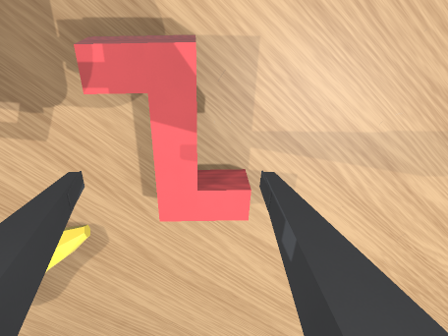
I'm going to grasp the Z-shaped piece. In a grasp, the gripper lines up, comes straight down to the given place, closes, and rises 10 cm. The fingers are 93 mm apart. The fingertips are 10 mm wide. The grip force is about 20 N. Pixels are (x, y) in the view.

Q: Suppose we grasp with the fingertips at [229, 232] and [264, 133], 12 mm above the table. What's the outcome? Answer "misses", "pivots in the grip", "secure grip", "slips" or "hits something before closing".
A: secure grip
